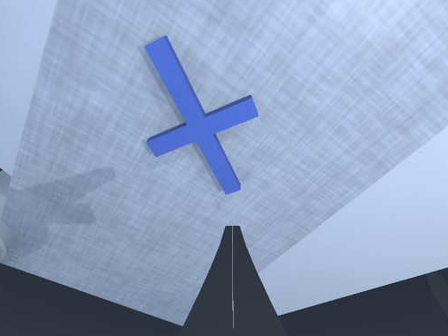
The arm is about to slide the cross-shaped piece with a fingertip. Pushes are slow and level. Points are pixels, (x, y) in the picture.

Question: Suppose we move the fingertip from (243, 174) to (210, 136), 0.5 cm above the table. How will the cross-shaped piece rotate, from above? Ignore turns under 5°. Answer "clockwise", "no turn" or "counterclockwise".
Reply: clockwise
